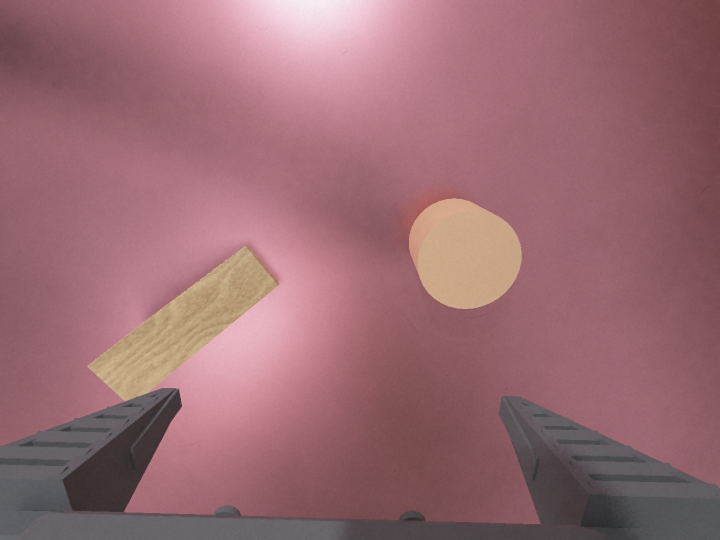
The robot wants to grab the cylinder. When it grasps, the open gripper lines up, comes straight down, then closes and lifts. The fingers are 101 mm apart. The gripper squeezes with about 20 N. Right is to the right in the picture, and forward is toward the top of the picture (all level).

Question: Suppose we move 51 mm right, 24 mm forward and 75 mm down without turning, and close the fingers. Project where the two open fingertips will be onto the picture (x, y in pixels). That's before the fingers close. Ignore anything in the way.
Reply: (351, 258) and (558, 262)

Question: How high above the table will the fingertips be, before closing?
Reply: 28 mm

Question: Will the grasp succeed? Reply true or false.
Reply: true

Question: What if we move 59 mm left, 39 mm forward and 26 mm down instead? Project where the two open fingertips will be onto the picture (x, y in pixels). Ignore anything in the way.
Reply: (35, 254) and (318, 259)

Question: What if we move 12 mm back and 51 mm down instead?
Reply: (238, 348) and (458, 353)

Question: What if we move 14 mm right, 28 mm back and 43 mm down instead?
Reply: (267, 388) and (491, 393)

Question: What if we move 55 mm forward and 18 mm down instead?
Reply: (181, 215) and (501, 220)

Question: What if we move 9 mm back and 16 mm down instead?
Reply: (206, 390) and (482, 397)

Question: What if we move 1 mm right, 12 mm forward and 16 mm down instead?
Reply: (200, 338) and (491, 344)

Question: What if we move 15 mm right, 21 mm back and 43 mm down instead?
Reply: (268, 374) and (496, 380)

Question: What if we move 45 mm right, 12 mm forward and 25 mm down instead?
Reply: (327, 326) and (603, 332)
